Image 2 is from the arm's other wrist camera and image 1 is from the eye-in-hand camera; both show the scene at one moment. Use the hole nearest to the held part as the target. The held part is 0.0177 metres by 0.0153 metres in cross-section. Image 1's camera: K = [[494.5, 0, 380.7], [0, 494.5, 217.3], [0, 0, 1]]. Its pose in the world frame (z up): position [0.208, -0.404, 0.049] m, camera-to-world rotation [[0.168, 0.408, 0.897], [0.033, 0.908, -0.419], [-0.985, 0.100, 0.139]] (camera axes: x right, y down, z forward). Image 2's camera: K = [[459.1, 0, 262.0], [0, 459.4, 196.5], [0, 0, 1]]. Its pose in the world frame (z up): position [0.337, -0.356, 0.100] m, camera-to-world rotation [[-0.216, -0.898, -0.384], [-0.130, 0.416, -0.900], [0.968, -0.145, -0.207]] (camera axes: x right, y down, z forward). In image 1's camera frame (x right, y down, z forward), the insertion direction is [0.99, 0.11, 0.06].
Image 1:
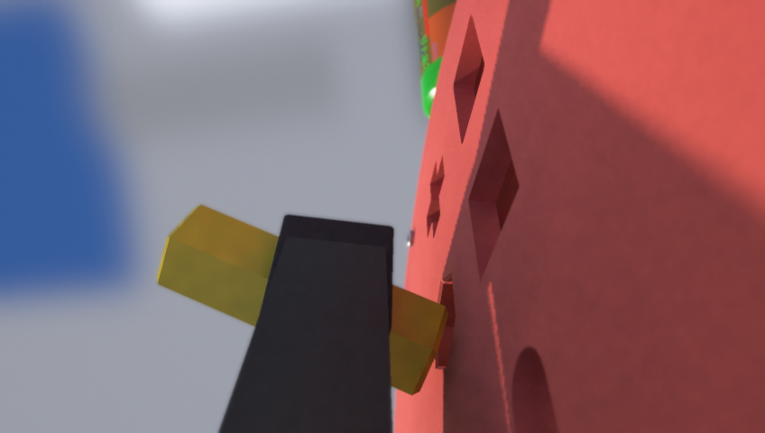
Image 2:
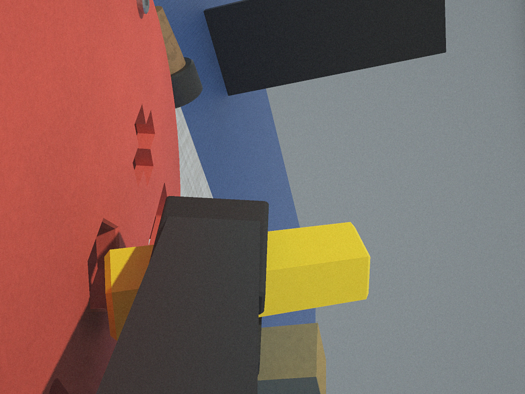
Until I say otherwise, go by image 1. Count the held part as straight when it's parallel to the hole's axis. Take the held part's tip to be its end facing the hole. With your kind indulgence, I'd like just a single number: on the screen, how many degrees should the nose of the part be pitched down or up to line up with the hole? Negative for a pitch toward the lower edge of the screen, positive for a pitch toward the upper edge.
+17°

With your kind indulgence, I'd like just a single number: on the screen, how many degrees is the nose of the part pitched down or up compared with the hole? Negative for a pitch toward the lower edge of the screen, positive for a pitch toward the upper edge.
-17°

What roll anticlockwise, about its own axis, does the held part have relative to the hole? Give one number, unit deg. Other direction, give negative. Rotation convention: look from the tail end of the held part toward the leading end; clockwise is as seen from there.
-2

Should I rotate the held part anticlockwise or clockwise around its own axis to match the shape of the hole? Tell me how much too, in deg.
2° anticlockwise

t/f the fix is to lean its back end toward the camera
true

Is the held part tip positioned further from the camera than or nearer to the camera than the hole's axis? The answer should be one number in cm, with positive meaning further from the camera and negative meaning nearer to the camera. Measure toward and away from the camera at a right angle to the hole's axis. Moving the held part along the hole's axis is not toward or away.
-0.35
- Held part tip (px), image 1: [431, 352]
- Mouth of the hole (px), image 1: [443, 321]
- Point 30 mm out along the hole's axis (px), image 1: [278, 304]
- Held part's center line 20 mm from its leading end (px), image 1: [325, 307]
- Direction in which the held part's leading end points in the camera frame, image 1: [0.92, 0.37, -0.09]
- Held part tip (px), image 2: [108, 296]
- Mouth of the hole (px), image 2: [105, 266]
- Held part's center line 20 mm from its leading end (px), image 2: [219, 281]
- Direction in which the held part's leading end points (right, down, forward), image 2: [-0.96, 0.09, -0.27]
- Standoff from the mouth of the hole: 0.24 cm
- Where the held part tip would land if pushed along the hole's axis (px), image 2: [95, 296]
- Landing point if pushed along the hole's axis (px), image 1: [445, 353]

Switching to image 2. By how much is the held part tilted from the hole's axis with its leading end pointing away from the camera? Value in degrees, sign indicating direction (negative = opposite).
-14

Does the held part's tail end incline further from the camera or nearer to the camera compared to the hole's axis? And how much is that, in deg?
14° further

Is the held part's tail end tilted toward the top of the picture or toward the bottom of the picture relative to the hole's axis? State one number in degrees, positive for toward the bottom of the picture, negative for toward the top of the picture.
-11

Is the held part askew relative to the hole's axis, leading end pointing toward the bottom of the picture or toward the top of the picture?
Down
